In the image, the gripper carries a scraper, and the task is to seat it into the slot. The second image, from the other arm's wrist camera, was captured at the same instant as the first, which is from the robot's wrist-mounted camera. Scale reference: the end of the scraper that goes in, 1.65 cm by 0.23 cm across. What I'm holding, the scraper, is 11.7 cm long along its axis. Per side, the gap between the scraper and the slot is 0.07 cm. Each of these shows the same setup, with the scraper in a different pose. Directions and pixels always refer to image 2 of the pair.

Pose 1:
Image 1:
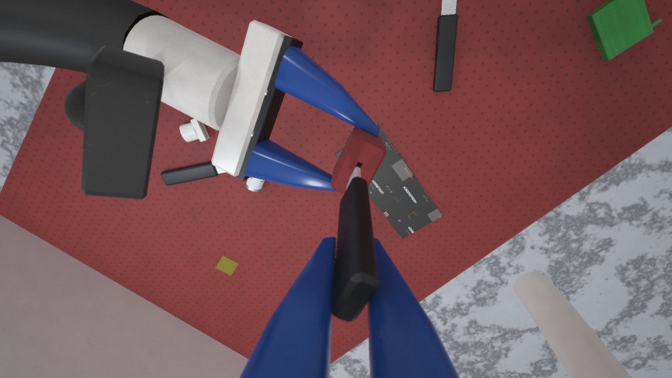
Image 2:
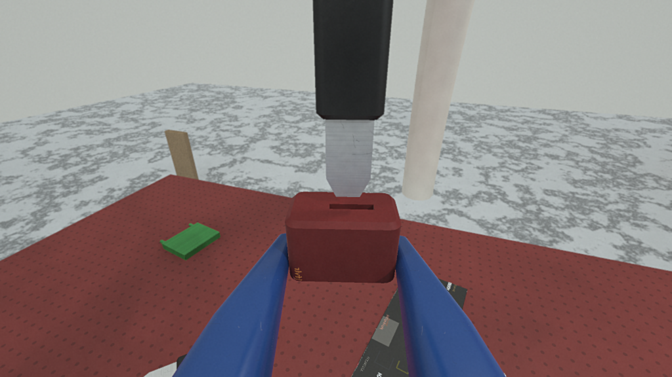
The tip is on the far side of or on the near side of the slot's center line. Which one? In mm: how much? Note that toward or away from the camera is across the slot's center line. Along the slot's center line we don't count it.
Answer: 2.4 mm to the near side
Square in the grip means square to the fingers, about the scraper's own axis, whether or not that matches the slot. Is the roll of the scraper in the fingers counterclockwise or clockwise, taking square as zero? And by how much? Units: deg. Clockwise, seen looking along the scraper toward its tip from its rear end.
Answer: 25 degrees clockwise
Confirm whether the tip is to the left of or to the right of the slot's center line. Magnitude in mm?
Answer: 1.6 mm left
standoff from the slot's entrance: 6.3 mm

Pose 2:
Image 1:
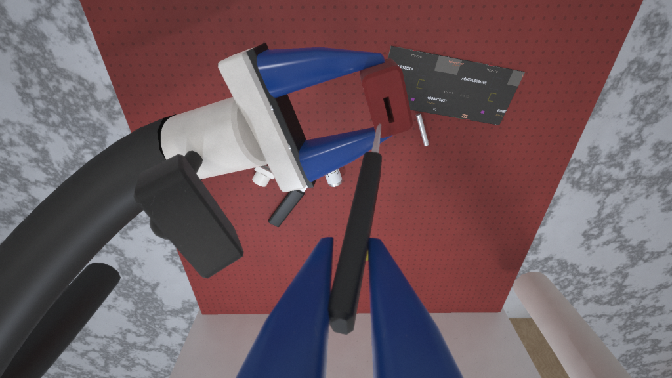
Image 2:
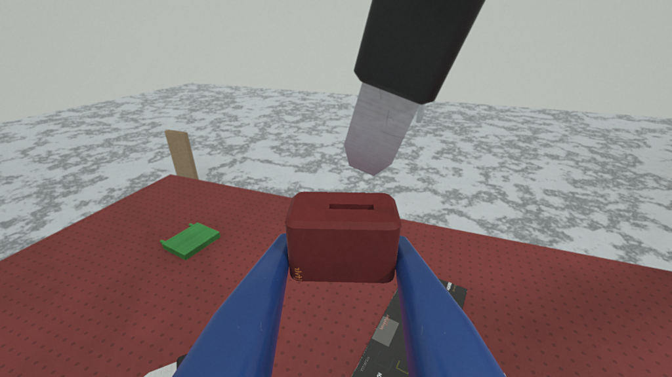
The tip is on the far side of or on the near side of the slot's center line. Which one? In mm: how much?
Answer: 9.4 mm to the near side
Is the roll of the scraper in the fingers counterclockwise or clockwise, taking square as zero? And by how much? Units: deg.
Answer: 1 degree counterclockwise
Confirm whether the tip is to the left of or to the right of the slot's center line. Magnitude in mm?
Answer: 3.2 mm right
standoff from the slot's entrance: 21.0 mm

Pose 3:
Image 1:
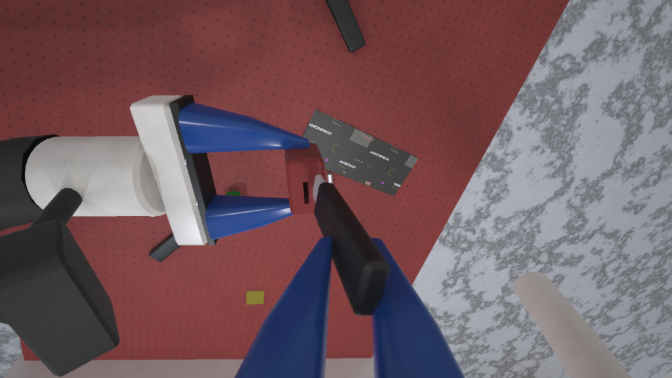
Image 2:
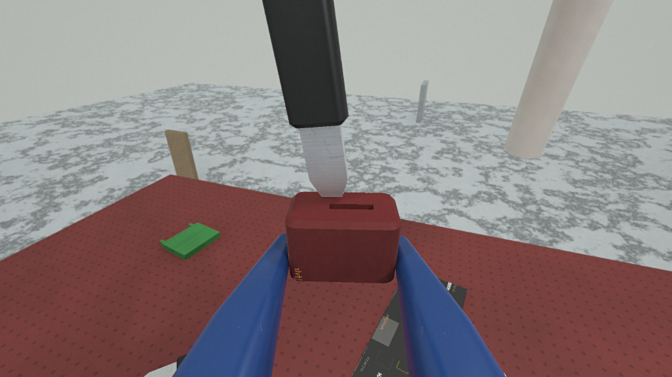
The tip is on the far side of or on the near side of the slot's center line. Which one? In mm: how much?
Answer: 6.5 mm to the far side
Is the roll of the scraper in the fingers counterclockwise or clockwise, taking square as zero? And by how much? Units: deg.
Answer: 13 degrees clockwise
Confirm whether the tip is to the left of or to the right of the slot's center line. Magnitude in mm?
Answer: 8.1 mm left
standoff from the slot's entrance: 0.9 mm
